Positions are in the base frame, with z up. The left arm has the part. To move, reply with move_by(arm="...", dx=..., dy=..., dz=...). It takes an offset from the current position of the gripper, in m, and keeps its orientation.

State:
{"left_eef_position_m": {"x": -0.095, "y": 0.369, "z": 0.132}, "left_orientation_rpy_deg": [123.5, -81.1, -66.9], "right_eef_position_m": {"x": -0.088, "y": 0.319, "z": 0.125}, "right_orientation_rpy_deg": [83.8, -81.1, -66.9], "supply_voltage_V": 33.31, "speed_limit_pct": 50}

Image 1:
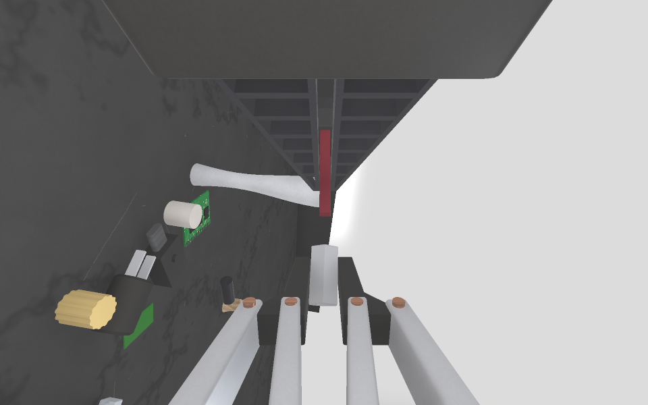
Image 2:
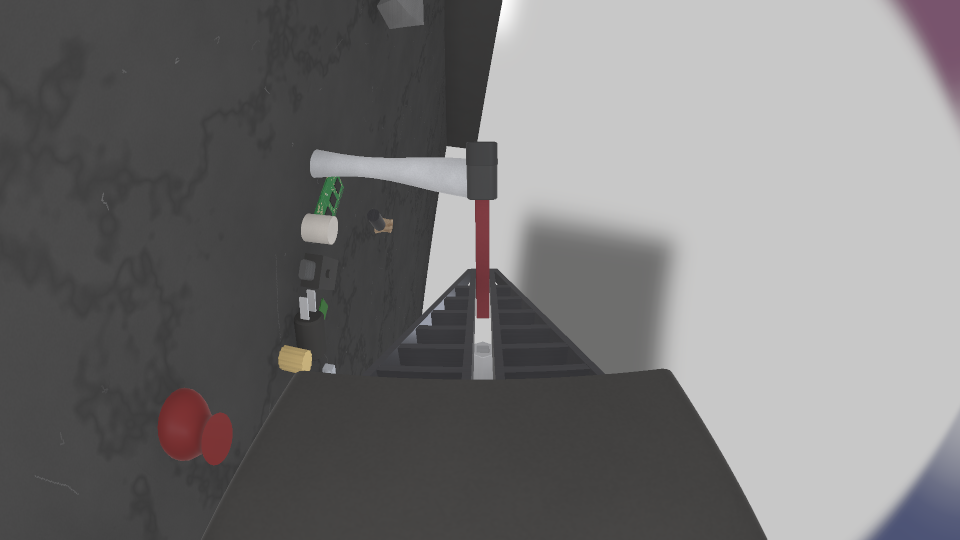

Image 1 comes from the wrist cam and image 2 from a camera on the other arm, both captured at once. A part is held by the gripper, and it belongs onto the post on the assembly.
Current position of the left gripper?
{"x": -0.095, "y": 0.369, "z": 0.132}
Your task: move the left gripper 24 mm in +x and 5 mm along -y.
move_by(arm="left", dx=0.024, dy=-0.005, dz=0.000)
